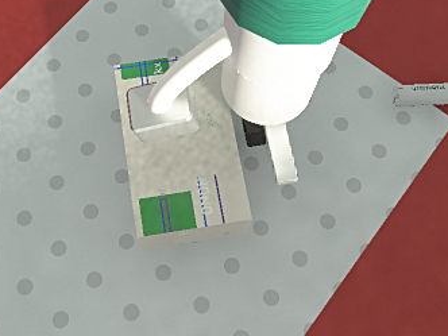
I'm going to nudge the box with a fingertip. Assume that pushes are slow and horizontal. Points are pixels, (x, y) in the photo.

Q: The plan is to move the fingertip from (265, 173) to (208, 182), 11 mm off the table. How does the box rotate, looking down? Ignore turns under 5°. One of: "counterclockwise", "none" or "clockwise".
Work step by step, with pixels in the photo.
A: In the photo, it goes mostly left.
The center of mass is at (179, 148). Projected to the push's height, it's at (179, 153).
The push's line passes below the center of mass.
Pushing left, below the center of mass, turns it clockwise.
Answer: clockwise
